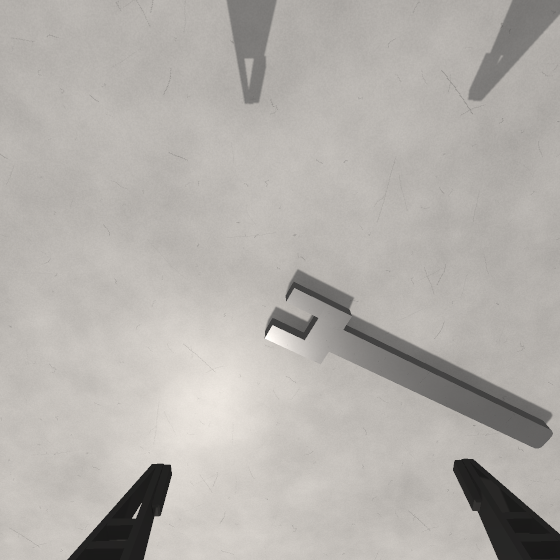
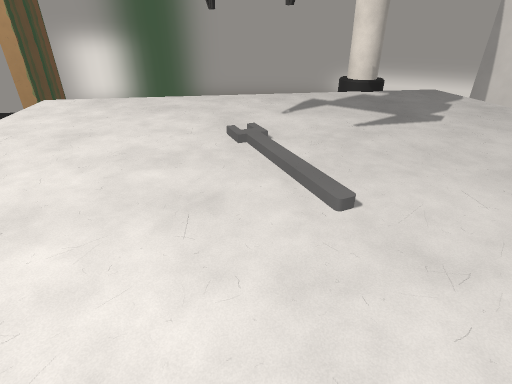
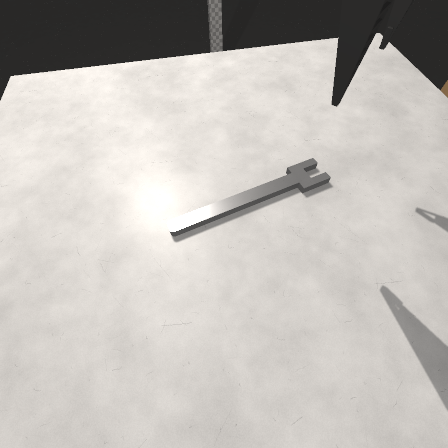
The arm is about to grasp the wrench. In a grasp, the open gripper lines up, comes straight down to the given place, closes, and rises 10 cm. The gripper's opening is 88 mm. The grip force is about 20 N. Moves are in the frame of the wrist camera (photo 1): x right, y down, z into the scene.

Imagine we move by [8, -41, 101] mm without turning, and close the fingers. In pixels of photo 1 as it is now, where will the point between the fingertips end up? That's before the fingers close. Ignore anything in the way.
[313, 312]

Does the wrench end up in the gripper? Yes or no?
No

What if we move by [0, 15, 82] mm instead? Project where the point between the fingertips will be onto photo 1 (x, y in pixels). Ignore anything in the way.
[300, 428]

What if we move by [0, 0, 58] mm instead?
[302, 412]
